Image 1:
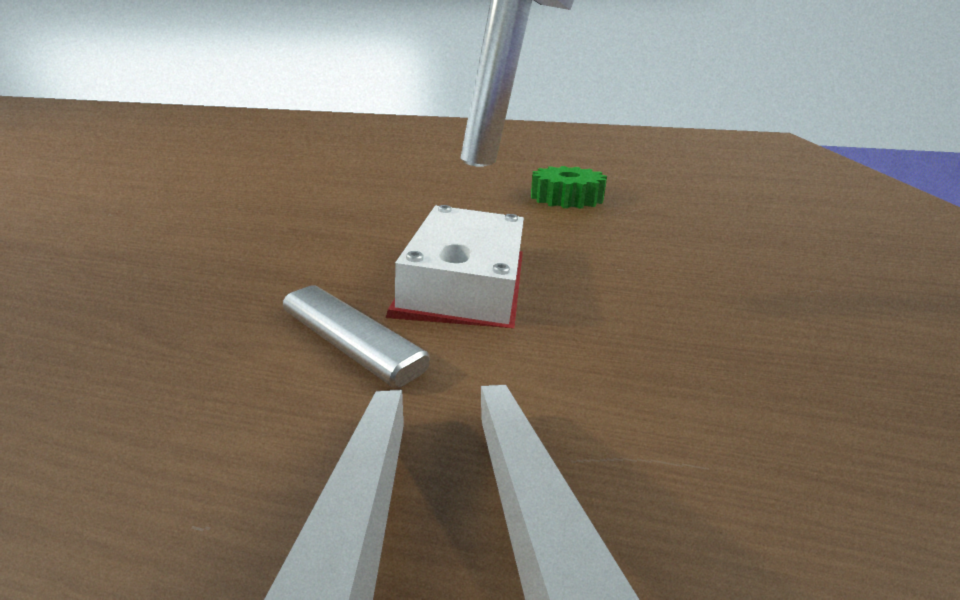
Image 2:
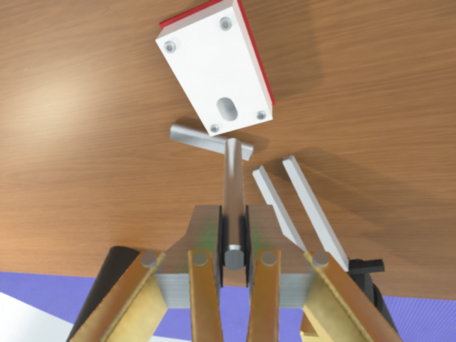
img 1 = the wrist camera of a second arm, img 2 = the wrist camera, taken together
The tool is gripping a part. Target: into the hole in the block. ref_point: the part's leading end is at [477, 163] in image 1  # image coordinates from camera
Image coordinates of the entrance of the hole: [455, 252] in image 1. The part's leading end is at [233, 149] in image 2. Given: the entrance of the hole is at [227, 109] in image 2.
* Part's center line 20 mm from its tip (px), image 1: [491, 97]
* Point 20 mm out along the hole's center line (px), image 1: [459, 200]
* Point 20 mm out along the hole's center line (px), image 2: [224, 130]
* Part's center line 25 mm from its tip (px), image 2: [233, 182]
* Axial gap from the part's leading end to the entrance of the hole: 34.4 mm
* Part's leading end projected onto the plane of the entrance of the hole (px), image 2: [237, 111]
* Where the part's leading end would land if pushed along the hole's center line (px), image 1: [469, 258]

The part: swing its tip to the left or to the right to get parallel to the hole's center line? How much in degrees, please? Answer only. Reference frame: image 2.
Right, 4 degrees

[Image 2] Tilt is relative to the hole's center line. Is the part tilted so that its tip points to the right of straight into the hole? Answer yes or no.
no

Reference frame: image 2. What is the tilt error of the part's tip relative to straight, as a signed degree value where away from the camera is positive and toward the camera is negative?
+6°

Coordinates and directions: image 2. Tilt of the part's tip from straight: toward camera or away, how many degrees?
Away, 6°

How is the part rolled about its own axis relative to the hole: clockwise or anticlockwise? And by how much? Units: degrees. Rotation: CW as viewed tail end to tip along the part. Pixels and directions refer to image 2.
Clockwise, 21 degrees
